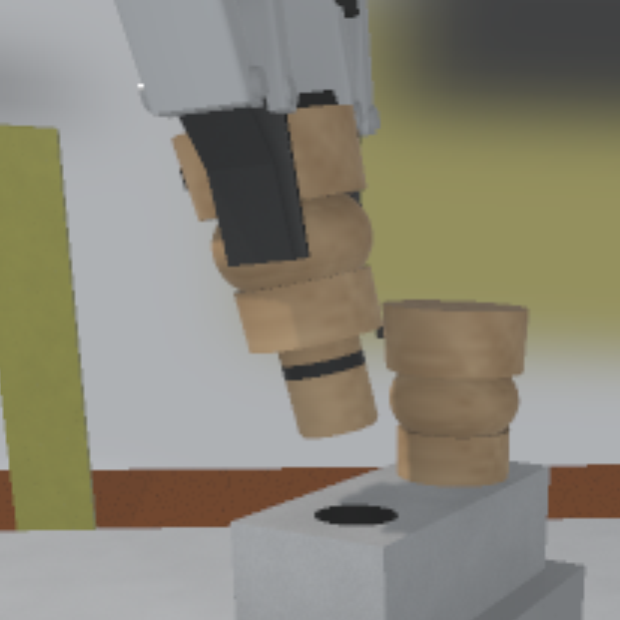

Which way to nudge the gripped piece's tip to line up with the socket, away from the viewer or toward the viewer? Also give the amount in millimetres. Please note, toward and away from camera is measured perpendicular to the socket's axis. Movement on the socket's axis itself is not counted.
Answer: Hard to tell from this view: somewhere between 9 mm toward and 2 mm away. A closer look or another angle would help.

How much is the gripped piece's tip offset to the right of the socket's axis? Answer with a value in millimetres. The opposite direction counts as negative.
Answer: -3

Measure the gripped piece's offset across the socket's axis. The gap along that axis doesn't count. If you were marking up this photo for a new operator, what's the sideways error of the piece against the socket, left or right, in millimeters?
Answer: Left, 3 mm
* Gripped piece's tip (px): (339, 427)
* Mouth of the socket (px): (356, 515)
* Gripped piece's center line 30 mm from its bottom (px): (302, 279)
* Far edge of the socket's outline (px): (355, 504)
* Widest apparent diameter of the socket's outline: 84 px
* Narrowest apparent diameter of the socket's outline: 21 px
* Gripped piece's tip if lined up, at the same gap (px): (355, 432)
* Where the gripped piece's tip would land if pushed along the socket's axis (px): (341, 509)
